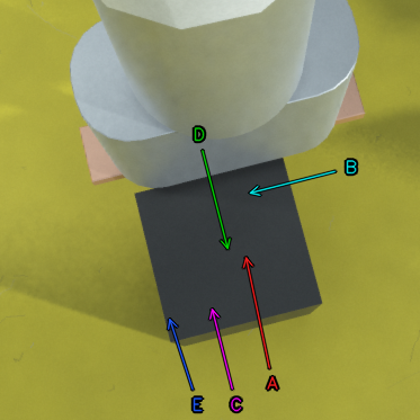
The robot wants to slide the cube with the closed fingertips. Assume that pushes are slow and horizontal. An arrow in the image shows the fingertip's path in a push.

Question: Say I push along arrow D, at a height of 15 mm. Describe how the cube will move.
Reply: It slides along with almost no turn.
